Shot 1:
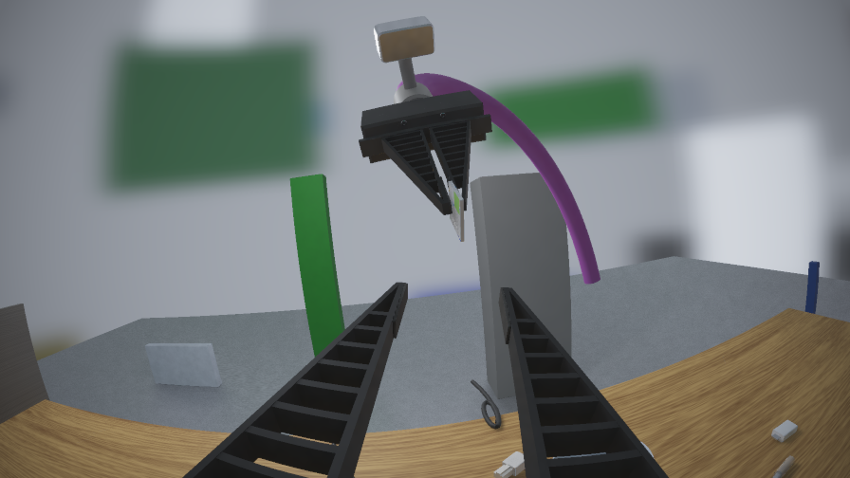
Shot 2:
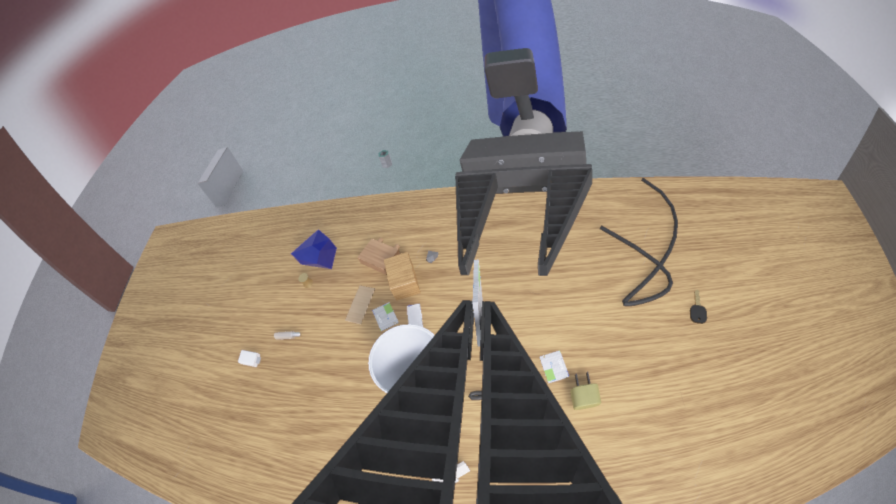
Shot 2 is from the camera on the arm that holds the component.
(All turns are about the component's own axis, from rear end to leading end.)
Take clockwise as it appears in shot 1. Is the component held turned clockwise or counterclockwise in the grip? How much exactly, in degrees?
Clockwise, 6.9 deg
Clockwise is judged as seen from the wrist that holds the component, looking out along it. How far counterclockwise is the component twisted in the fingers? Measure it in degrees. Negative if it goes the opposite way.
+6.9
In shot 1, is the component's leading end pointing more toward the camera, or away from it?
Toward
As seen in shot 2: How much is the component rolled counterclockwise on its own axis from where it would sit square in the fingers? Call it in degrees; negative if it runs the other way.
+6.9
